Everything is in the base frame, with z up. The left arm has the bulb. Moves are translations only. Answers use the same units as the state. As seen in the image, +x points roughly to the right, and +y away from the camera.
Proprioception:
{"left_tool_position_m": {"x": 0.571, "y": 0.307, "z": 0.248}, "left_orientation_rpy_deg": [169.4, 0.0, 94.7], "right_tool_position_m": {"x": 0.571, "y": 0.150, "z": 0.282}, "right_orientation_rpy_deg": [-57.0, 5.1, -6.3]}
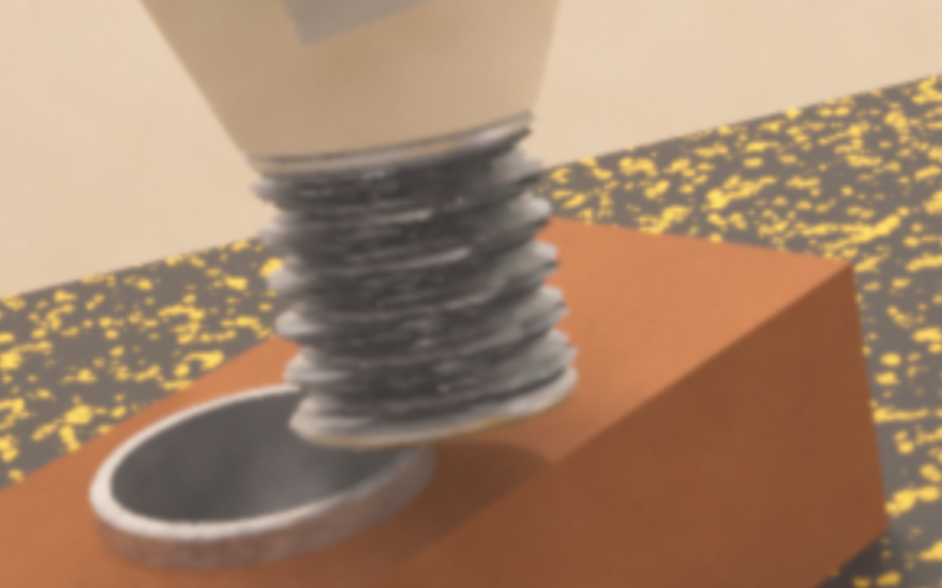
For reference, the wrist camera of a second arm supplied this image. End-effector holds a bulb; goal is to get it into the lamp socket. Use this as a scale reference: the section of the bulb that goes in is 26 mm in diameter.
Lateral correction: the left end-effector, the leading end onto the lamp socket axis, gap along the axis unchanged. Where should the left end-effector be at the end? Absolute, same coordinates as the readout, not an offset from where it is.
{"x": 0.554, "y": 0.314, "z": 0.248}
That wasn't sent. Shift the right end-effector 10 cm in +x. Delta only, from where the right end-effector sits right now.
{"x": 0.100, "y": 0.000, "z": 0.000}
